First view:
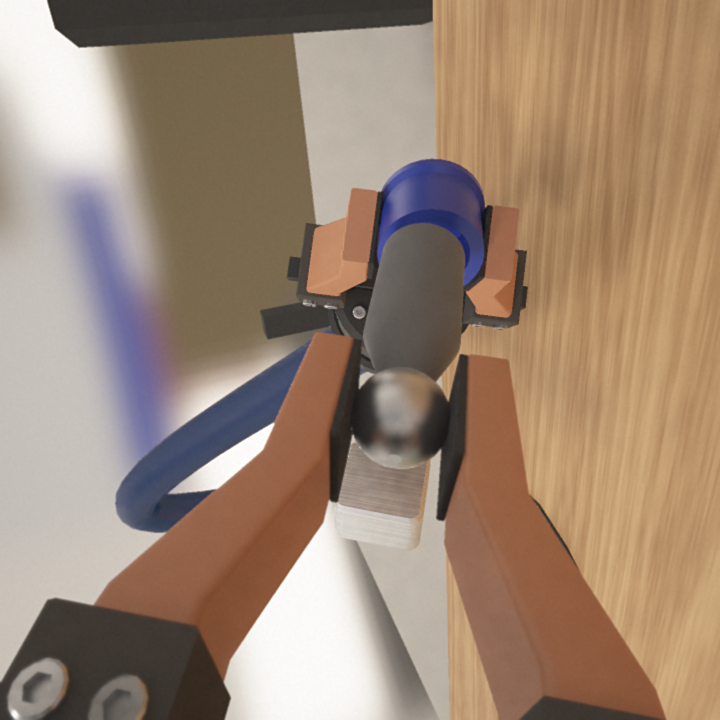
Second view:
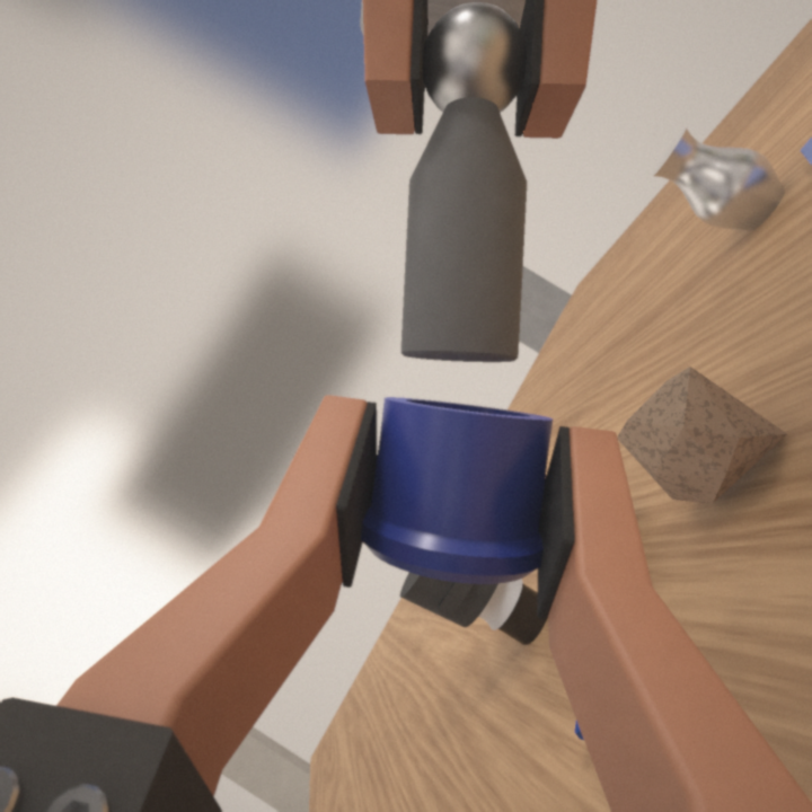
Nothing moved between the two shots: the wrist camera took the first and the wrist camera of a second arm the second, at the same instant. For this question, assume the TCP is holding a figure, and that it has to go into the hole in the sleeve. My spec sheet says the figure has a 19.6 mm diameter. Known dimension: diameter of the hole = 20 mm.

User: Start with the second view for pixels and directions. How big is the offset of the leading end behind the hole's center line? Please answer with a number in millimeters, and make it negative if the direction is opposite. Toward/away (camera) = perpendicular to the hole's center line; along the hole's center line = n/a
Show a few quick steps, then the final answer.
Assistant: The second view: leading end at (458, 358), hole at (467, 407)
The first view: leading end at (423, 258), hole at (430, 255)
Let g be the gap along the axis, d the offset away from the second view's camera, and s the offset to the right in the second view
s ≈ -2.4 mm
In the second view it looks 8.0 mm out along the axis: 1.0 g + 0.05 d = 8.0
In the first view it looks 0.6 mm out along the axis: 0.59 g - 0.8 d + 0.13 s = 0.6
Solving: g = 7.8 mm, d = 4.6 mm
So: 4.6
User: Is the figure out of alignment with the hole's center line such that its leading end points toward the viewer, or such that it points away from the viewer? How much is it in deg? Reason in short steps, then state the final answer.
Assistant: Leading end at (458, 358)
50 mm back along its center line: (474, 59)
If it were straight, that would be at (496, 55)
The difference has a component of 4.6 px away from the viewer
At about 3.14 px/mm, that's 4.6 / 3.14 = 1.5 mm
Its rear end leans asin(1.5 / 50) = 2° that way, so its leading end points toward the viewer
So: toward, 2 degrees
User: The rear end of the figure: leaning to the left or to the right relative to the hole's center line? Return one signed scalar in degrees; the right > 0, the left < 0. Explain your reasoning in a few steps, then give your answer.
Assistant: Leading end at (458, 358)
50 mm back along its center line: (474, 59)
If it were straight, that would be at (496, 55)
The difference has a component of 22.3 px to the left
At about 6.05 px/mm, that's 22.3 / 6.05 = 3.7 mm
Its rear end leans asin(3.7 / 50) = 4° that way, so its leading end points to the right
So: -4
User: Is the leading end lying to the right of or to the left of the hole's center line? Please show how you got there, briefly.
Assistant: Leading end at (458, 358), hole at (467, 407)
Gap along the axis ≈ 7.8 mm
Pushed straight in, it lands at (453, 404)
Its miss has a component of 14.8 px to the left
Scale that way ≈ 6.11 px/mm
Offset = 14.8 / 6.11 = 2.4 mm
So: left
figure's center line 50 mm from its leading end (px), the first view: (399, 421)
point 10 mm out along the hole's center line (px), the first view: (430, 280)
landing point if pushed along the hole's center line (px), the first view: (423, 239)
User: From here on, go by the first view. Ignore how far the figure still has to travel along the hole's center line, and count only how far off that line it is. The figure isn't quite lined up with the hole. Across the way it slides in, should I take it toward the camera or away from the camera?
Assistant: away
